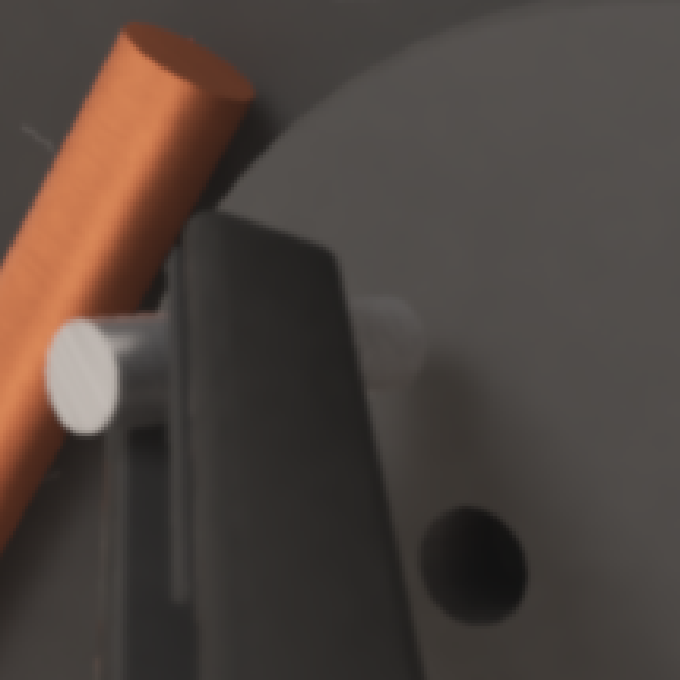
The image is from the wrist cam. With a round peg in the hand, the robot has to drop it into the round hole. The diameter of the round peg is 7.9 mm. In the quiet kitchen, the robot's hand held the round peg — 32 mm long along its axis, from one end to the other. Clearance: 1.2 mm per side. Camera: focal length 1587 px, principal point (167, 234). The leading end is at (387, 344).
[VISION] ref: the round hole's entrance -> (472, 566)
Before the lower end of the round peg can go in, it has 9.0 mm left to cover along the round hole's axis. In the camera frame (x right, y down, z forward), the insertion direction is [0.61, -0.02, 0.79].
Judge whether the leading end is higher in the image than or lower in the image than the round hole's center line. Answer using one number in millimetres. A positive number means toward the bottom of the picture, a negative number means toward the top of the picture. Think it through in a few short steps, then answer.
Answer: Leading end at (387, 344), round hole at (472, 566)
Gap along the axis ≈ 9.0 mm
Pushed straight in, it lands at (438, 336)
Its miss has a component of 230.5 px toward the top of the picture
Scale that way ≈ 11.71 px/mm
Offset = 230.5 / 11.71 = 19.7 mm
Answer: -19.7

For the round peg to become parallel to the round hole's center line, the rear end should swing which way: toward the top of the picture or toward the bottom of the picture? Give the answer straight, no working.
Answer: down

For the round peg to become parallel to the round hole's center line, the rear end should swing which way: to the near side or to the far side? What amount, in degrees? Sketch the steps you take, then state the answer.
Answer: If it were straight, the round peg would be seen about 30° from end-on
It's seen about 41° from end-on
Its rear end leans 41 - 30 = 11° to the far side, so its leading end points to the near side
Answer: near side, 11°

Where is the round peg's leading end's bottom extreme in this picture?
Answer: (399, 390)

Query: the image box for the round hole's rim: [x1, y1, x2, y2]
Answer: [418, 506, 527, 626]

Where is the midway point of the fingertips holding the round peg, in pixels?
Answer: (220, 328)

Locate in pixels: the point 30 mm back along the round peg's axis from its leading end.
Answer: (107, 374)

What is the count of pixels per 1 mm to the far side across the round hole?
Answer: 10.2

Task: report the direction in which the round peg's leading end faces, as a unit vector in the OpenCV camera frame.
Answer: [0.75, -0.02, 0.66]

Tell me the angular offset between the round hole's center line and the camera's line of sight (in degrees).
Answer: 29°

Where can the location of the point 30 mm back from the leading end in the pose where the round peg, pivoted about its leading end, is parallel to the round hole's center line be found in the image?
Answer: (167, 375)

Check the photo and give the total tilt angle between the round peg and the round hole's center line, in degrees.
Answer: 11°
